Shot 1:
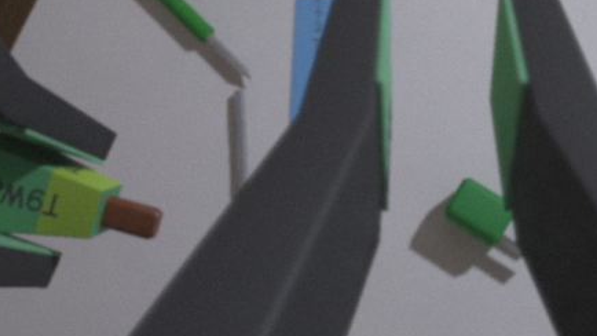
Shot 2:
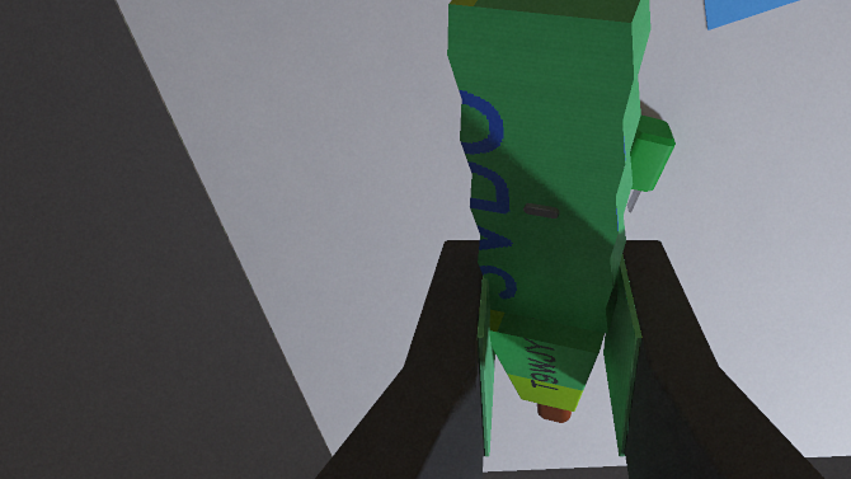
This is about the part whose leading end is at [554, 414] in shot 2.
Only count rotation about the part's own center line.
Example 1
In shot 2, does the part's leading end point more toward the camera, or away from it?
Away
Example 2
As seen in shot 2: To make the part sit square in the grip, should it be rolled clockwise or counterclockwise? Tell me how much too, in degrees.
Counterclockwise, 17°
